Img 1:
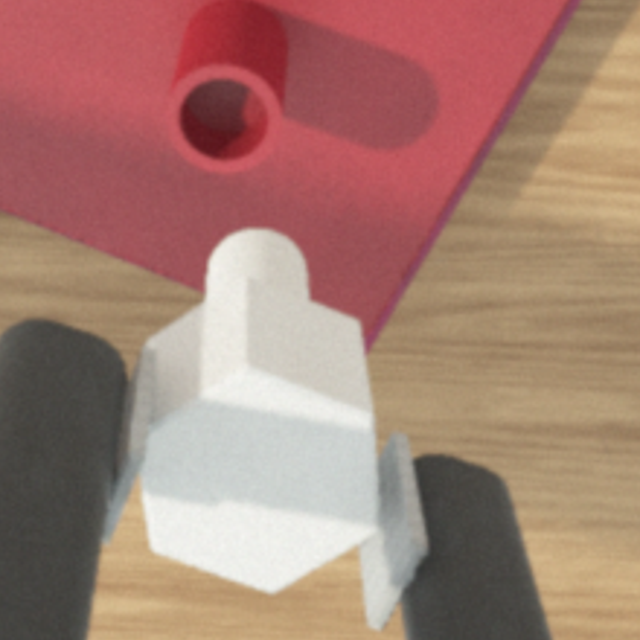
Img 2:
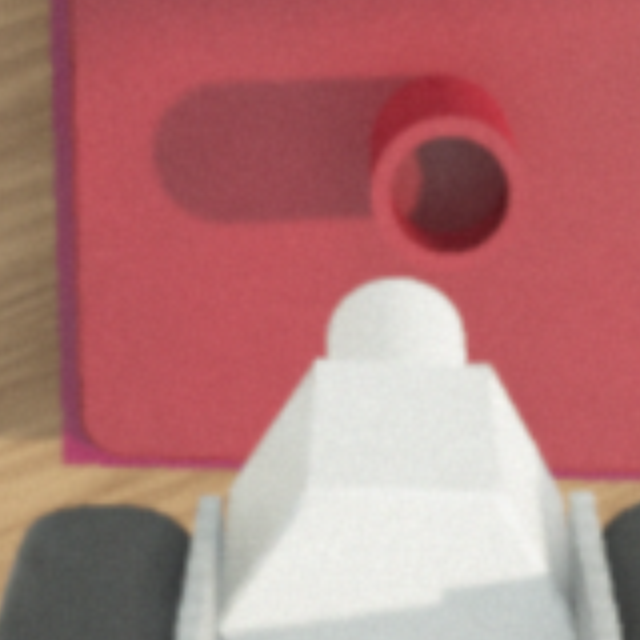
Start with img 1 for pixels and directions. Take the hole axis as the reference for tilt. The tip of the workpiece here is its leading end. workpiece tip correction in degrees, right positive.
2

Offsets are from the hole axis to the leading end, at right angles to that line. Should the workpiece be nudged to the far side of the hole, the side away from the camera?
Yes

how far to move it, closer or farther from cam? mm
farther, 1.2 mm

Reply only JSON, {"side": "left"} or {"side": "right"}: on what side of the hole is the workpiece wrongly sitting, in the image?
{"side": "right"}

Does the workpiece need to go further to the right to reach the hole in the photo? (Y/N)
N

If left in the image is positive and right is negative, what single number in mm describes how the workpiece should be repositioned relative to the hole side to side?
+7.6 mm

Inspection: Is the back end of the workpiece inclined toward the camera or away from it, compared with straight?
The back end is inclined 7° toward the camera.

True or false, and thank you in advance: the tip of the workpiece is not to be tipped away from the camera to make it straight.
True

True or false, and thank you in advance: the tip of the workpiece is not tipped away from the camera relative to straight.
False
